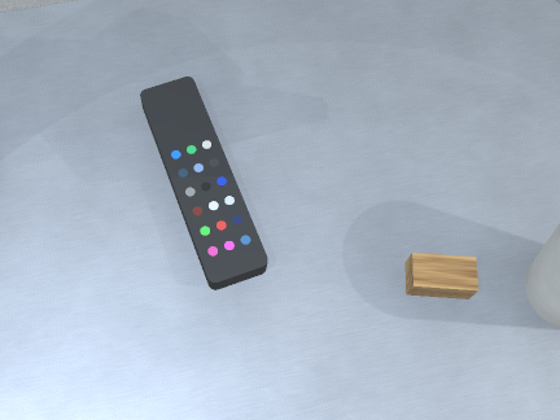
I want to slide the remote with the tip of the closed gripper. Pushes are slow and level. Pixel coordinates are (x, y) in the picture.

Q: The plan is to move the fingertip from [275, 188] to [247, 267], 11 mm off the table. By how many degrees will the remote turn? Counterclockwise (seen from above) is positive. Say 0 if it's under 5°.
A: -15

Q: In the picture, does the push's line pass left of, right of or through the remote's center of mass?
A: Right of it

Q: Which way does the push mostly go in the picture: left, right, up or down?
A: down
